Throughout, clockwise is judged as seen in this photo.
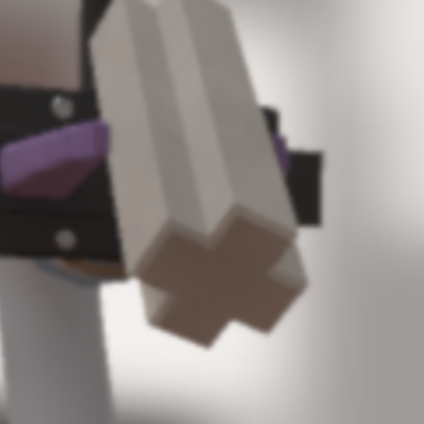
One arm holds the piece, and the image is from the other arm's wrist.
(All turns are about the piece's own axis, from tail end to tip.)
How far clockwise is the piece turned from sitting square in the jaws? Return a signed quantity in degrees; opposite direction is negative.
25
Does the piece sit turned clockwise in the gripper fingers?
Yes
